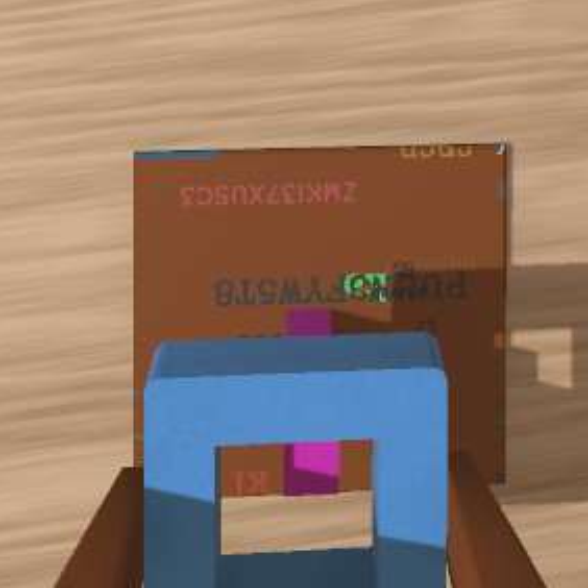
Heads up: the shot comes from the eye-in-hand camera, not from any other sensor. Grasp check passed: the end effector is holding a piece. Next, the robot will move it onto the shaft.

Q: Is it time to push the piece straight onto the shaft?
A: Yes. It's lined up and straight, so guide it straight on.
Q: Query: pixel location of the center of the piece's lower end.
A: (297, 475)
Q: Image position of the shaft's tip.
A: (311, 468)
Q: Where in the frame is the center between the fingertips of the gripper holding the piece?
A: (297, 497)
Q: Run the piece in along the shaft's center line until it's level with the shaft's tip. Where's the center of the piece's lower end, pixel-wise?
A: (297, 469)
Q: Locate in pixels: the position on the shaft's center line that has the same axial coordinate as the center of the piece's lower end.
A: (311, 474)
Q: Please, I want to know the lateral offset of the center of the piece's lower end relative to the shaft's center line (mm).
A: 1.6 mm
